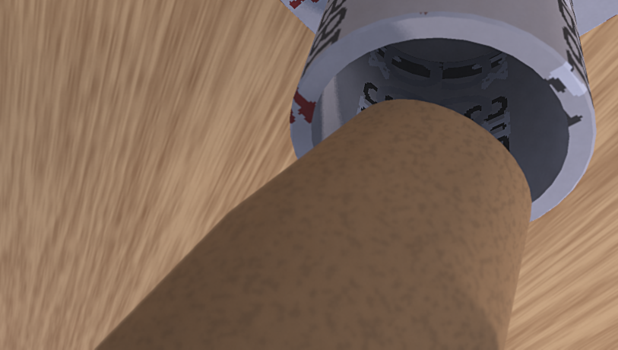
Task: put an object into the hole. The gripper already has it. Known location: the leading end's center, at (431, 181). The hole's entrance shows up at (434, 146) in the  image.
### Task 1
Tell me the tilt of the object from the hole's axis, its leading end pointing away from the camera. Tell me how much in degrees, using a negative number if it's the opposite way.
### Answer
-2
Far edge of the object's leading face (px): (427, 242)
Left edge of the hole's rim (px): (311, 137)
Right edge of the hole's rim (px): (566, 156)
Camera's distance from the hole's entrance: 8.0 cm
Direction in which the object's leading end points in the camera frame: [0.52, -0.64, 0.57]
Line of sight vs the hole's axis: 42°
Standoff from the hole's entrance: 6.4 mm
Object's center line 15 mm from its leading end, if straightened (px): (422, 284)
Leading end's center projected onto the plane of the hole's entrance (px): (434, 145)
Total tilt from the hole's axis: 21°
